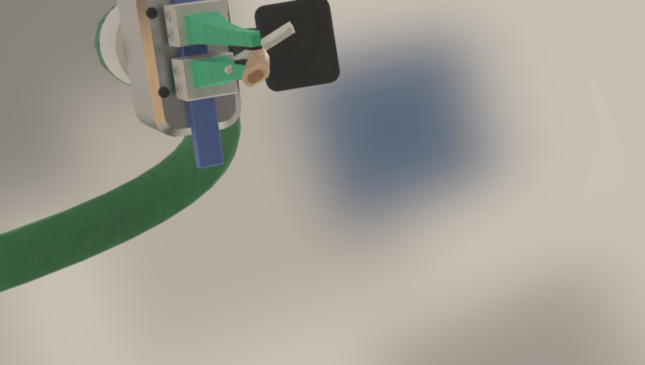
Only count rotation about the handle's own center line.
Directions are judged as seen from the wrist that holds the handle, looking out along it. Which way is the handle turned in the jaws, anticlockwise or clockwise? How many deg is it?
Clockwise, 26°
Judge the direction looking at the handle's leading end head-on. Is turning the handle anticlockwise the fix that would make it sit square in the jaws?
No
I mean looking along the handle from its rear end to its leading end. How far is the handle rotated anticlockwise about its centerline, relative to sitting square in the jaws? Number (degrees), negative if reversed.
-26
